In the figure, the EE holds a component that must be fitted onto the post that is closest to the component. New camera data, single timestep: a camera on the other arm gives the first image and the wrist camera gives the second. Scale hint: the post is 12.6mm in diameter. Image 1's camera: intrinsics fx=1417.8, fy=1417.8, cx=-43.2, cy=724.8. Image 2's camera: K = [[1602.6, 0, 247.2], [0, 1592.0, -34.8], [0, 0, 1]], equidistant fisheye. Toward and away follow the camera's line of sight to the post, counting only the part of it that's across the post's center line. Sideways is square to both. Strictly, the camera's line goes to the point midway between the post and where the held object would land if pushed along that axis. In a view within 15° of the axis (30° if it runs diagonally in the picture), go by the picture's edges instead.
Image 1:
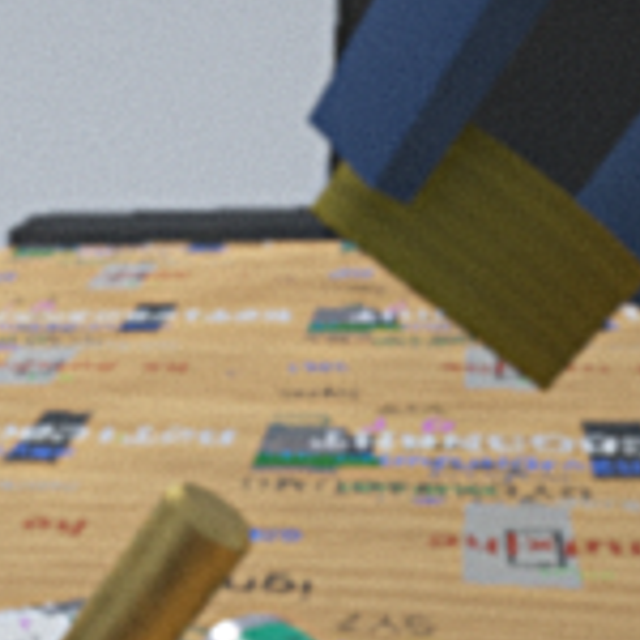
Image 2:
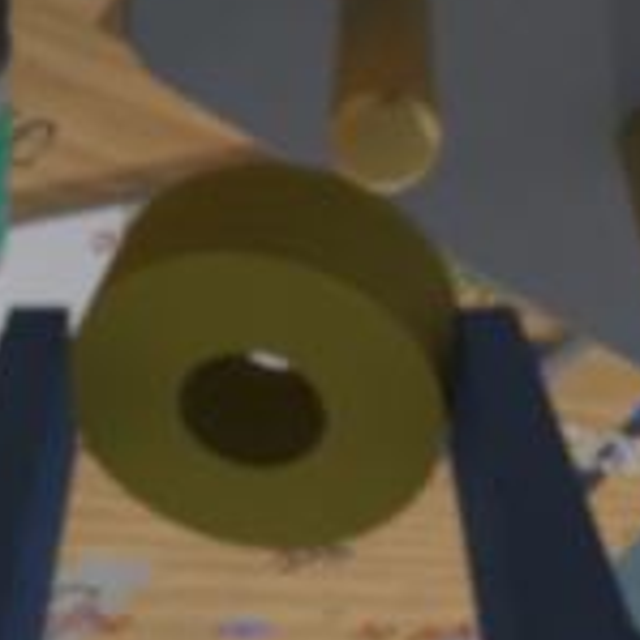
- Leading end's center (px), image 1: (425, 301)
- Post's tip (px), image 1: (216, 508)
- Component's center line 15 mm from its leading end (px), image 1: (520, 185)
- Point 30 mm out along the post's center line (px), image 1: (376, 292)
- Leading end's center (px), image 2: (283, 312)
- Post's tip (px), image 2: (383, 146)
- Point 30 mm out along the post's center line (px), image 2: (382, 284)
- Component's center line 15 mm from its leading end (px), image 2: (252, 410)
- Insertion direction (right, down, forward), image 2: [0.08, -0.34, 0.94]
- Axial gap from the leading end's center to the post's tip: 31.0 mm
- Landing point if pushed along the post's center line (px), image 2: (300, 166)
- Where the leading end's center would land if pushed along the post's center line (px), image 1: (261, 515)
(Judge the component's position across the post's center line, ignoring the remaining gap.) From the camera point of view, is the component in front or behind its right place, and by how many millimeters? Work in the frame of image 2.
Behind, 3.2 mm
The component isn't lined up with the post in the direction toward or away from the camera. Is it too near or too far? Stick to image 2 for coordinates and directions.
Too far
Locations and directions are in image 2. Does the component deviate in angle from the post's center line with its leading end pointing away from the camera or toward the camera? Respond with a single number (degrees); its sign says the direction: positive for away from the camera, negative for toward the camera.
-4
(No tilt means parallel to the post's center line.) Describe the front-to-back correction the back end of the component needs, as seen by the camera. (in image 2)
Leaning toward the camera
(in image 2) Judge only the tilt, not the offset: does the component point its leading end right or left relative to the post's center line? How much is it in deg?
Right, 7 deg
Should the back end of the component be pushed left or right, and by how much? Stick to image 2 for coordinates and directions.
Right, 7°
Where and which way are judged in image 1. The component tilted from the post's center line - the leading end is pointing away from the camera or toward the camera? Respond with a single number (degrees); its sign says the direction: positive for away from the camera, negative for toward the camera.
-8
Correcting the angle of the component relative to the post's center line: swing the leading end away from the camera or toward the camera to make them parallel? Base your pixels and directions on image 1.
Away
